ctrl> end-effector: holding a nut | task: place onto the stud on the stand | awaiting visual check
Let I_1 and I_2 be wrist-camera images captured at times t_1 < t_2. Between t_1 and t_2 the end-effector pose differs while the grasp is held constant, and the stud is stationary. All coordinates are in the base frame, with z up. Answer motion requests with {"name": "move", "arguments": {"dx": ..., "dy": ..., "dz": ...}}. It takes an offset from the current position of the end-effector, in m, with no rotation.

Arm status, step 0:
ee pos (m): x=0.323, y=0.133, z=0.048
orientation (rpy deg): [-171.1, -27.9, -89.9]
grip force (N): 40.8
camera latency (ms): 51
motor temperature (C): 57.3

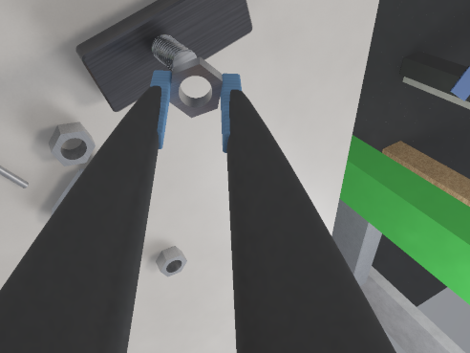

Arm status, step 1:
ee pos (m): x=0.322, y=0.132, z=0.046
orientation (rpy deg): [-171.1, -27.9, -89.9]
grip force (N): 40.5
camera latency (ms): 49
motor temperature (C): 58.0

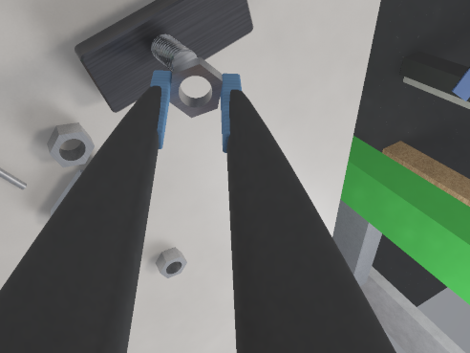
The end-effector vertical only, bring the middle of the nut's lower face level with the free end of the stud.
{"name": "move", "arguments": {"dx": 0.000, "dy": 0.000, "dz": -0.005}}
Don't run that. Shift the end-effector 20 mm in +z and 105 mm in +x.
{"name": "move", "arguments": {"dx": 0.105, "dy": 0.000, "dz": 0.020}}
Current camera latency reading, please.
49 ms
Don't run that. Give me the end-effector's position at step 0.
x=0.323, y=0.133, z=0.048
